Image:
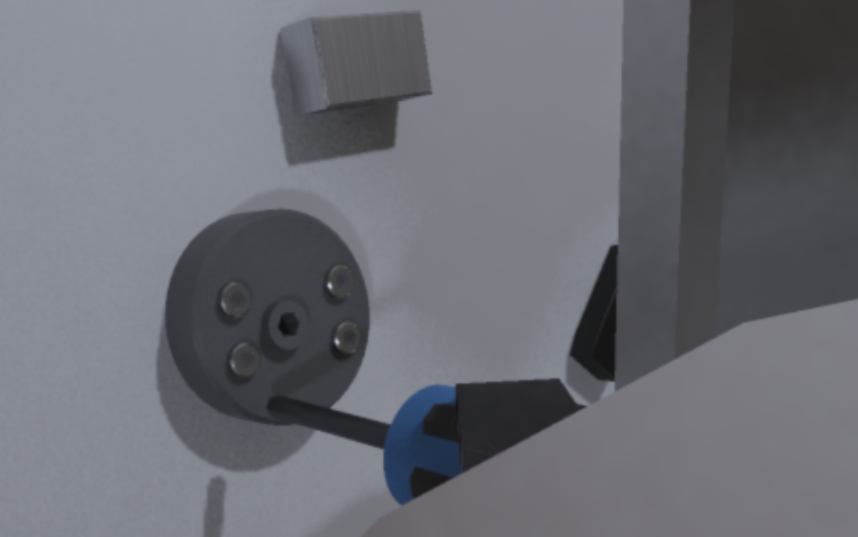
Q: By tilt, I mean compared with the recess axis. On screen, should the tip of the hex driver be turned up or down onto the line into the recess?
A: down
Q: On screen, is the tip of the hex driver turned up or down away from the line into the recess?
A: up
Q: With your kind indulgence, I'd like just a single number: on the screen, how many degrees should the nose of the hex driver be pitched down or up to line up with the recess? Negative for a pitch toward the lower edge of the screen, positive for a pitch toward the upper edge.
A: -4°
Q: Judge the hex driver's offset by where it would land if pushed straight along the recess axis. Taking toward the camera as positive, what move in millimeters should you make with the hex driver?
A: -3.3 mm
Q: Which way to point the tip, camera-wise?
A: Away from the camera.
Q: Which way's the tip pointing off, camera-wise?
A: Toward the camera.
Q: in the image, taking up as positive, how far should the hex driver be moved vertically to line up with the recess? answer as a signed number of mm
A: +15.5 mm
